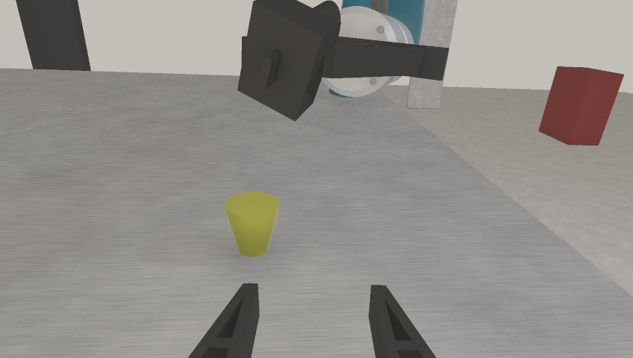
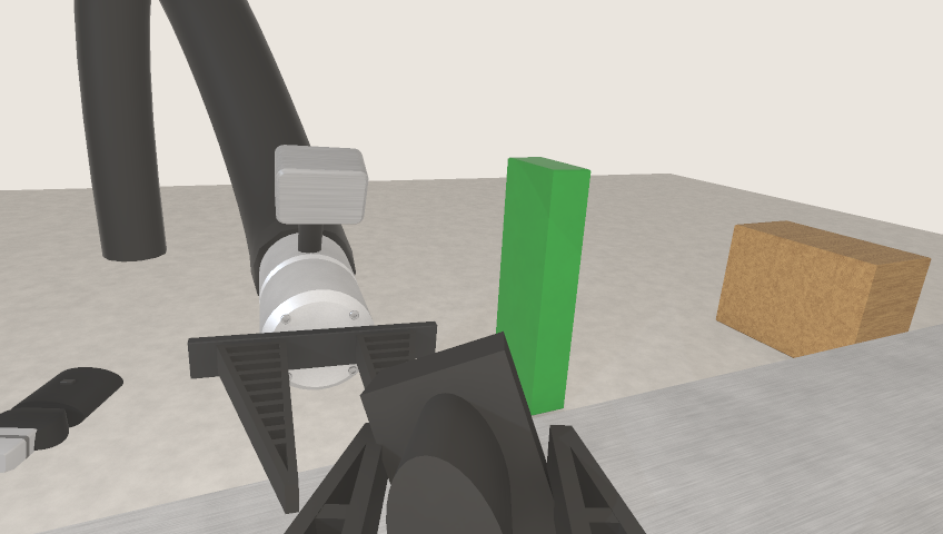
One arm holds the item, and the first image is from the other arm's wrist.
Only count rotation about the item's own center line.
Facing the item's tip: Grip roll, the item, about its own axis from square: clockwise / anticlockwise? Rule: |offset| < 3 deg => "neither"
Clockwise

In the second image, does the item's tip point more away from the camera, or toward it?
Away
